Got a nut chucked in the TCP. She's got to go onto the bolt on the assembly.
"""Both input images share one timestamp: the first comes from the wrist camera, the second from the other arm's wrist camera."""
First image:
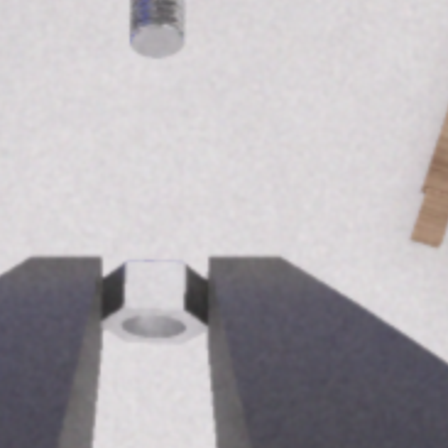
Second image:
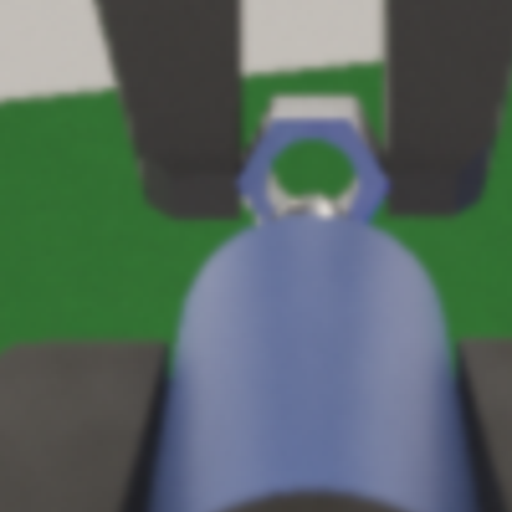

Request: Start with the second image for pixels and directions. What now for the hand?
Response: Tilt the nut's back end 2.4° left, pivoting on its leading end. Shift the nut 0.0027 m toward the camera. Then push it straight on.
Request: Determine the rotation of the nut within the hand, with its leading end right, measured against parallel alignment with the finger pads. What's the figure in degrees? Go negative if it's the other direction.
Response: -2.4
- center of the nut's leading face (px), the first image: (156,278)
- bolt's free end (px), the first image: (157,43)
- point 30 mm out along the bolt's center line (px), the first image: (156,312)
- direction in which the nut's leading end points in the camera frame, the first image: [0.06, -0.93, 0.35]
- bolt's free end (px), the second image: (311,244)
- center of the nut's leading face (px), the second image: (312,182)
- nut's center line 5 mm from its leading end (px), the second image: (314,163)
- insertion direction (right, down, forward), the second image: [-0.06, 0.38, -0.92]
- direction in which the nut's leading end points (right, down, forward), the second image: [-0.10, 0.40, -0.91]
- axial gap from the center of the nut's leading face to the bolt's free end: 0.0254 m
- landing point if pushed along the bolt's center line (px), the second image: (312,288)
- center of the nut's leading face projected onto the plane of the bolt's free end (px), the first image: (156,58)
